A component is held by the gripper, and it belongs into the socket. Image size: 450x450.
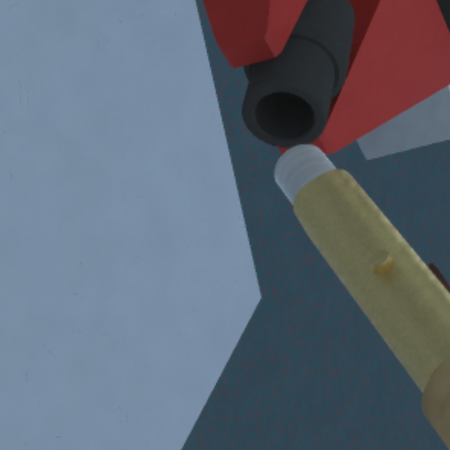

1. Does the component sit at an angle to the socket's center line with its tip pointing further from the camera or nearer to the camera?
Further
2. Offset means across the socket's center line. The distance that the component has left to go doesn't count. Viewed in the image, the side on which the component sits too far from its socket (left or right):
Right
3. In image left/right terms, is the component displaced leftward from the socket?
No
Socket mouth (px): [284, 117]
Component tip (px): [299, 166]
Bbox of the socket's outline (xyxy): [254, 93, 314, 140]
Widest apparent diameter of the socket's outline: 60 px
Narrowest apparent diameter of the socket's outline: 46 px
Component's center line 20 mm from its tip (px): [374, 263]
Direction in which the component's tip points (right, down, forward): [-0.53, -0.49, 0.70]
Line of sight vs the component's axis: 40°
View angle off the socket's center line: 39°
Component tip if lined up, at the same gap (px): [273, 164]
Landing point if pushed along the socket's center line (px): [308, 119]
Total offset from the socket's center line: 3.0 mm
